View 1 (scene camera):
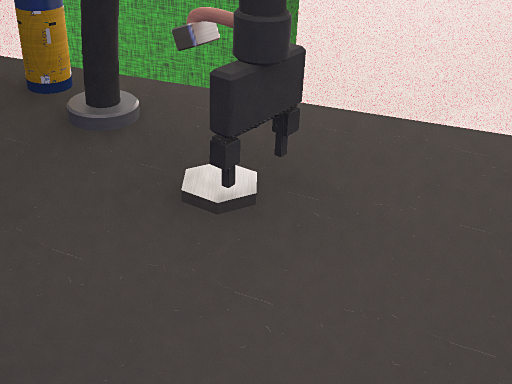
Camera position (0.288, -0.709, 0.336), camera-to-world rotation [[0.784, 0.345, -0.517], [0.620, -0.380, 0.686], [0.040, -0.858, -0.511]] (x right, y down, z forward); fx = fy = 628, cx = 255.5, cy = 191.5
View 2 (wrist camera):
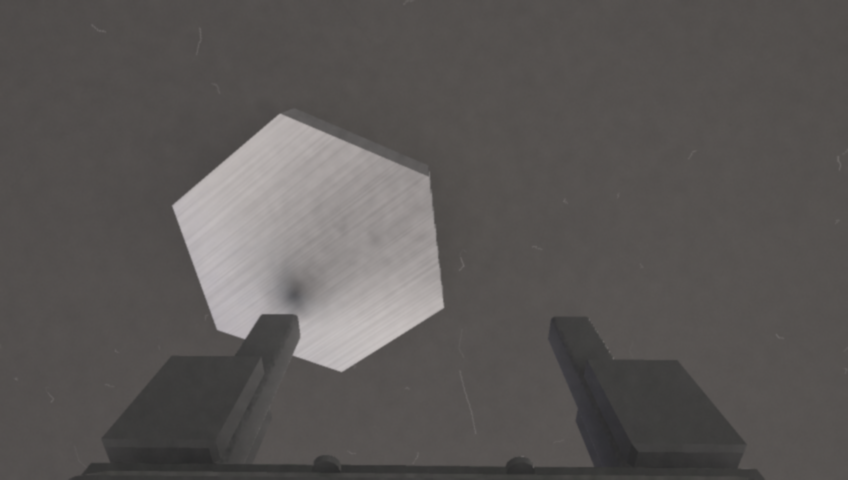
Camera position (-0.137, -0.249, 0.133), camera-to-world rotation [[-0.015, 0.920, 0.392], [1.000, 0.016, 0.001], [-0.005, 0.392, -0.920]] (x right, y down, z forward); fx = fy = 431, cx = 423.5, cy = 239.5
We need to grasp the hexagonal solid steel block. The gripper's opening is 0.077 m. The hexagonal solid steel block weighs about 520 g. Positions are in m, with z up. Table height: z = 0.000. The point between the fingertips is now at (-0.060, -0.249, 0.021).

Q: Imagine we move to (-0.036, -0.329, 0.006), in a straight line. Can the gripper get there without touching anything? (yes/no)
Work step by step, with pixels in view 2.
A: Path of the gripper's tip: (424, 328) to (200, 357)
Height above the table: 0.021 m to 0.006 m
After 0.052 m, a finger hits the hexagonal solid steel block at (392, 339).
Answer: no

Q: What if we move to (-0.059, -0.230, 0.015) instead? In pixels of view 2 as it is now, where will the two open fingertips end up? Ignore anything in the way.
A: (362, 318) and (601, 320)
